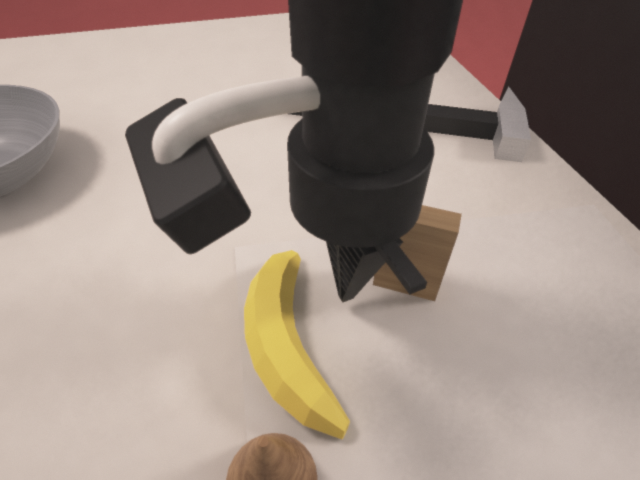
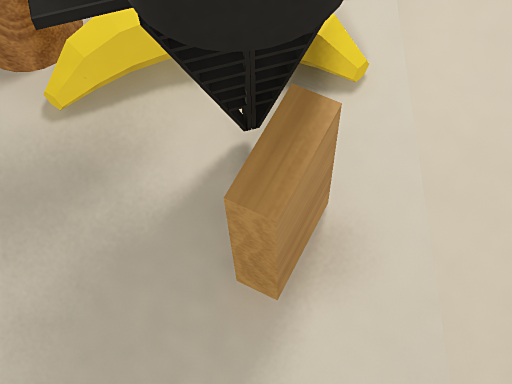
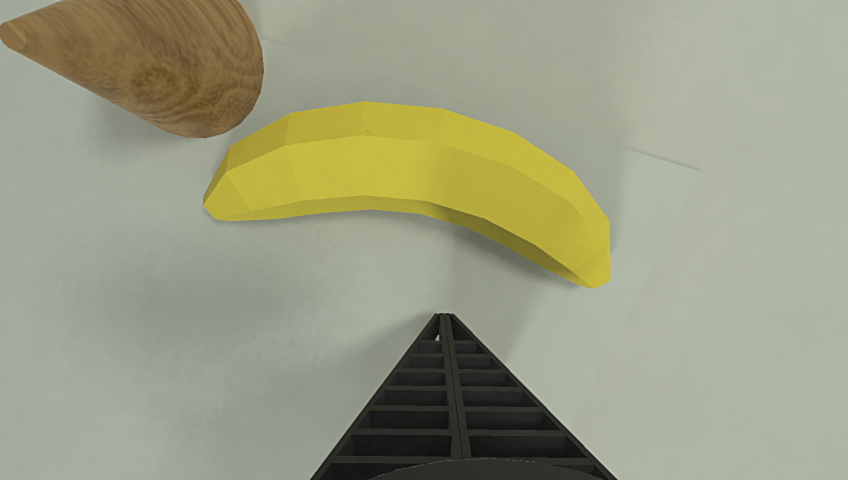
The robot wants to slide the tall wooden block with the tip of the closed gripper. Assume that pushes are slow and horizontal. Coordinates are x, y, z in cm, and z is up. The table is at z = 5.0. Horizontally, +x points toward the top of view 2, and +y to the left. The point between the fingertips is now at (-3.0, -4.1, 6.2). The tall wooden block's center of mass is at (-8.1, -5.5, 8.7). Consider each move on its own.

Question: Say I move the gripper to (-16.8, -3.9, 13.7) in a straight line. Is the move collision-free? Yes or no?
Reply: No

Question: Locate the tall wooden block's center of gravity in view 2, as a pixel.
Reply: (284, 200)

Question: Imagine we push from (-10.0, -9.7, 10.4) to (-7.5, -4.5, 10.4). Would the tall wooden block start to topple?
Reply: Yes.

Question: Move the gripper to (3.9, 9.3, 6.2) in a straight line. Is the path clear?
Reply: No

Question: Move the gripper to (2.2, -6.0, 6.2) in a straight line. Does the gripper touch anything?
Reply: Yes
